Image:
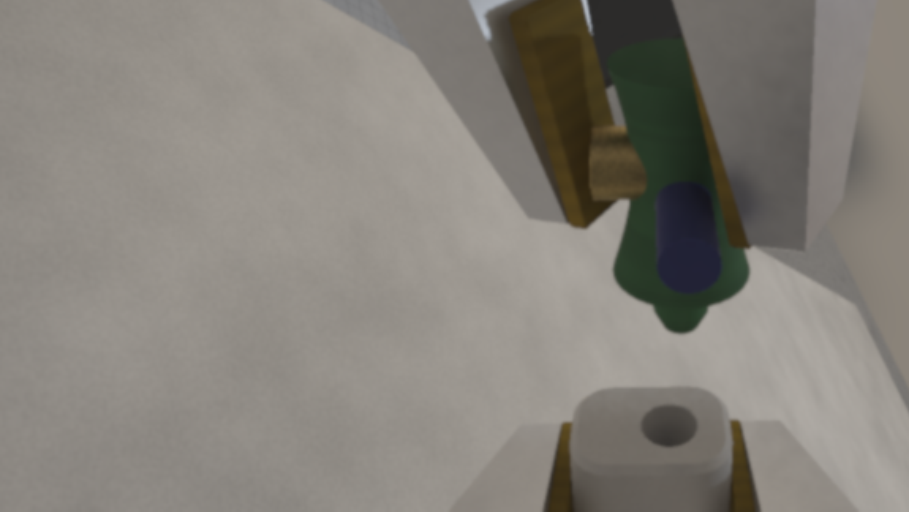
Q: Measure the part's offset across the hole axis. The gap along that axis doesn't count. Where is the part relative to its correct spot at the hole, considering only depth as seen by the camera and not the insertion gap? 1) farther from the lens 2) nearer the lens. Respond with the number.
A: 2

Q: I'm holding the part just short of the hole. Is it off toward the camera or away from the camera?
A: It's off toward the camera.

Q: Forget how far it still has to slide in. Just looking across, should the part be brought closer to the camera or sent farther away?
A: farther away

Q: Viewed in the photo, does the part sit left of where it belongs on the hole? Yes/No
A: No

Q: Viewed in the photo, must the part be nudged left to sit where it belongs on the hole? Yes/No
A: Yes
